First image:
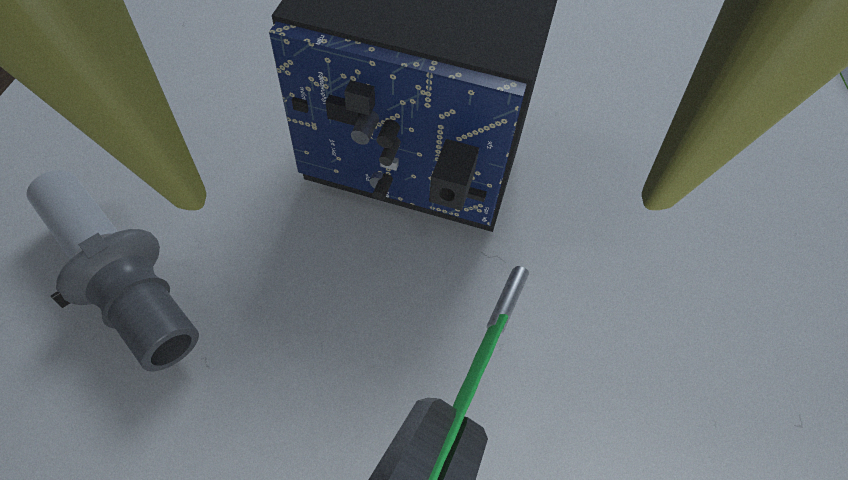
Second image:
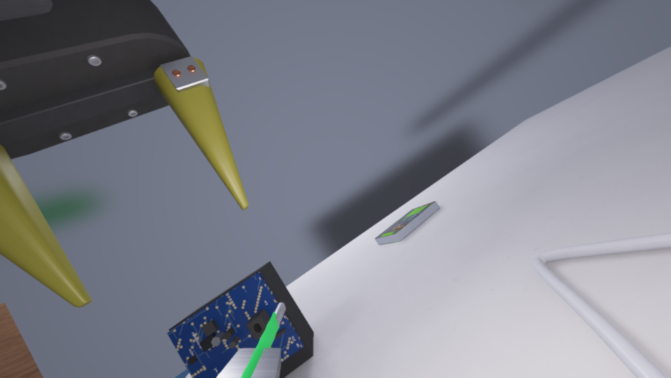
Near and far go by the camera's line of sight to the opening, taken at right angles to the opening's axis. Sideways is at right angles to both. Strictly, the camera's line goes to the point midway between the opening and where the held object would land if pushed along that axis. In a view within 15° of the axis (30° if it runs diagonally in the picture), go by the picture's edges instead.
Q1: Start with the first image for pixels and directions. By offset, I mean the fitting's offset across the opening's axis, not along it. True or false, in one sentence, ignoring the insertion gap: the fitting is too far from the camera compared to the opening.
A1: False, it is not too far from the camera.

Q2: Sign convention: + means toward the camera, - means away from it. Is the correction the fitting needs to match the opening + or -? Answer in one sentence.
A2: The correction is -.

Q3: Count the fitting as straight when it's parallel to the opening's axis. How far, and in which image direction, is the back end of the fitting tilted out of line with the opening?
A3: 8° to the left

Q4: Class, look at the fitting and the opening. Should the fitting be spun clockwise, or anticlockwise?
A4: anticlockwise

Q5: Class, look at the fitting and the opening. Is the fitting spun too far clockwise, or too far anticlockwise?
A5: clockwise

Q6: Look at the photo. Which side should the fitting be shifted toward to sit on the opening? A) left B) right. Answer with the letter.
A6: A

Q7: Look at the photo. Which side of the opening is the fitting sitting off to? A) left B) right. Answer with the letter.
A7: B

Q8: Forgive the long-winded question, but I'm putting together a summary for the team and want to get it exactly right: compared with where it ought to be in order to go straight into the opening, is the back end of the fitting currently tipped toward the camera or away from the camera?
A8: Away

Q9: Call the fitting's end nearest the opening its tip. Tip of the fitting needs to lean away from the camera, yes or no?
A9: Yes

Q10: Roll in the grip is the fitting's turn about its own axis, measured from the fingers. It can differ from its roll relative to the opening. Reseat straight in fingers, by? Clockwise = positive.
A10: +16°

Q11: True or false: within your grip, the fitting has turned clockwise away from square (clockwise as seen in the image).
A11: False
